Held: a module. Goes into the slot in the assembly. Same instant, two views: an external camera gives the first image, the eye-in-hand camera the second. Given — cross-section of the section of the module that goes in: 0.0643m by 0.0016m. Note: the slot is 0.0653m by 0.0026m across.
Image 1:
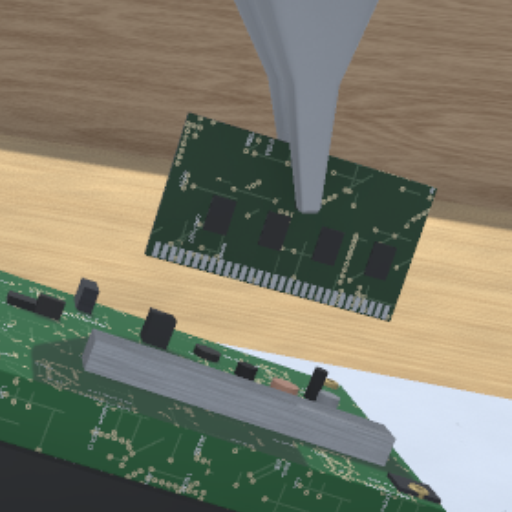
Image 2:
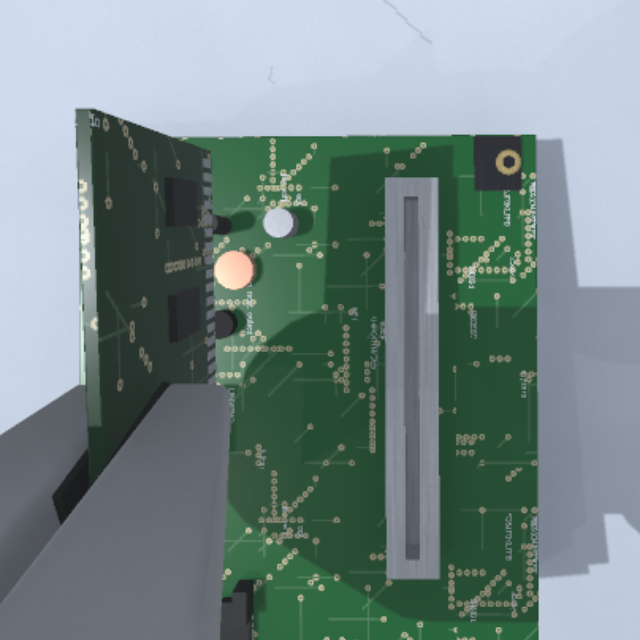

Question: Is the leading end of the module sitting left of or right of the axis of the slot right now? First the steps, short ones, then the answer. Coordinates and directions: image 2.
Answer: Leading end at (210, 364), slot at (412, 378)
Gap along the axis ≈ 17.4 mm
Pushed straight in, it lands at (243, 348)
Its miss has a component of 168.3 px left
Scale that way ≈ 5.54 px/mm
Offset = 168.3 / 5.54 = 30.4 mm
So: Left
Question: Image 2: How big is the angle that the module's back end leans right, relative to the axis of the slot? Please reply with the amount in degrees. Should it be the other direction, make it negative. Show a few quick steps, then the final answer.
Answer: Leading end at (210, 364)
30 mm back along its center line: (122, 434)
If it were straight, that would be at (111, 413)
The difference has a component of 10.6 px right
At about 9.66 px/mm, that's 10.6 / 9.66 = 1.1 mm
Its back end leans asin(1.1 / 30) = 2° that way, so its leading end points left
So: 2
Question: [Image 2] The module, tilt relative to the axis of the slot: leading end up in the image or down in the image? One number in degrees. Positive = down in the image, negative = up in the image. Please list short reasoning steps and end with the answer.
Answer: Leading end at (210, 364)
30 mm back along its center line: (122, 434)
If it were straight, that would be at (111, 413)
The difference has a component of 21.5 px down in the image
At about 9.73 px/mm, that's 21.5 / 9.73 = 2.2 mm
Its back end leans asin(2.2 / 30) = 4° that way, so its leading end points up in the image
So: -4
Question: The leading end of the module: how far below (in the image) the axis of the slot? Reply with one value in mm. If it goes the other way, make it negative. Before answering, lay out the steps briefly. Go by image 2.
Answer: Leading end at (210, 364), slot at (412, 378)
Gap along the axis ≈ 17.4 mm
Pushed straight in, it lands at (243, 348)
Its miss has a component of 28.9 px up in the image
Scale that way ≈ 5.55 px/mm
Offset = 28.9 / 5.55 = 5.2 mm
So: -5.2
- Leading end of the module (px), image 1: (270, 288)
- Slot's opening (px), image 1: (247, 384)
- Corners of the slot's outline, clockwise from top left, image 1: (110, 337), (374, 425), (377, 428), (111, 341)
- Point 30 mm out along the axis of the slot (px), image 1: (297, 260)
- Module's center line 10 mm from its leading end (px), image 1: (282, 250)
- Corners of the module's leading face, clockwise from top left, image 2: (200, 158), (211, 159), (220, 560), (210, 561)
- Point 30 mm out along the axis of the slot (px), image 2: (409, 421)
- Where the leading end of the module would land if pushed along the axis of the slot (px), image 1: (243, 353)
